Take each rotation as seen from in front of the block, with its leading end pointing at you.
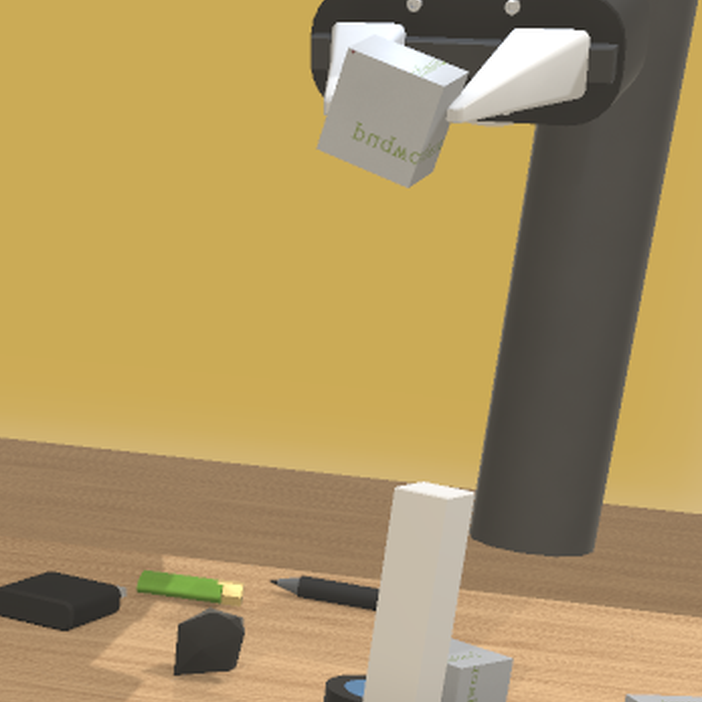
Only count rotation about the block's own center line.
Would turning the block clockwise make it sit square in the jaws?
No
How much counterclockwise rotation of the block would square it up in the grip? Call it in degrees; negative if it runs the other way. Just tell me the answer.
17
